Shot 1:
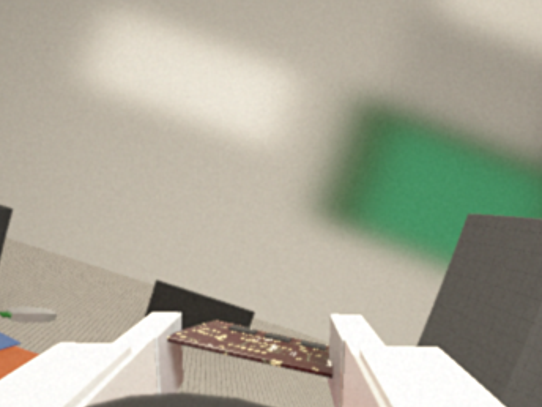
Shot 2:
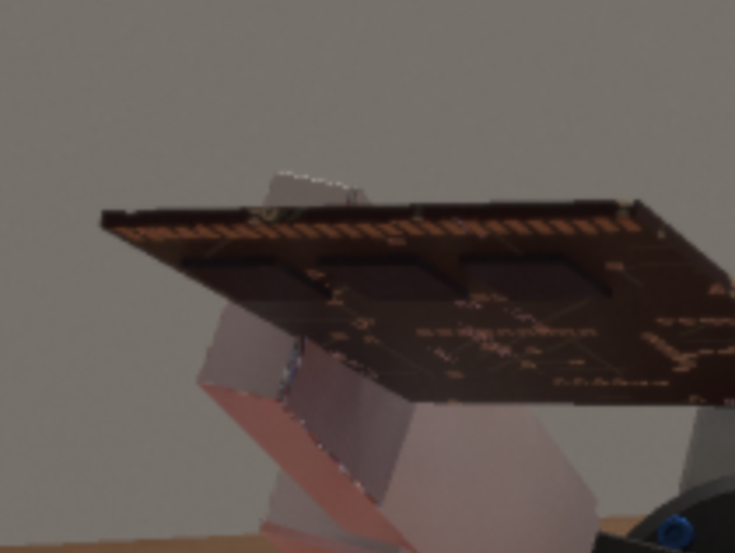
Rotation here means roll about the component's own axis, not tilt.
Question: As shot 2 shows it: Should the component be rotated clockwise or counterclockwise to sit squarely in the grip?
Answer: Clockwise
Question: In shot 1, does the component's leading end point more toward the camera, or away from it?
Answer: Away
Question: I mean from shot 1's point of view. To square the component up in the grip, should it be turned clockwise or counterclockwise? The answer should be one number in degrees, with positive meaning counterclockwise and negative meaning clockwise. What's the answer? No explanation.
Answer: +11.0
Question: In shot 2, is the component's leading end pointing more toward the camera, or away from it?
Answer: Toward
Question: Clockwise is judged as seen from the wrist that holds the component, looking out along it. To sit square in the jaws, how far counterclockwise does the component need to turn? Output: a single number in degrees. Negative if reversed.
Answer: +11.0
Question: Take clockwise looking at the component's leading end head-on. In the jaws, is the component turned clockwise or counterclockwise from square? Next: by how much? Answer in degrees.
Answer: Counterclockwise, 11.0 degrees
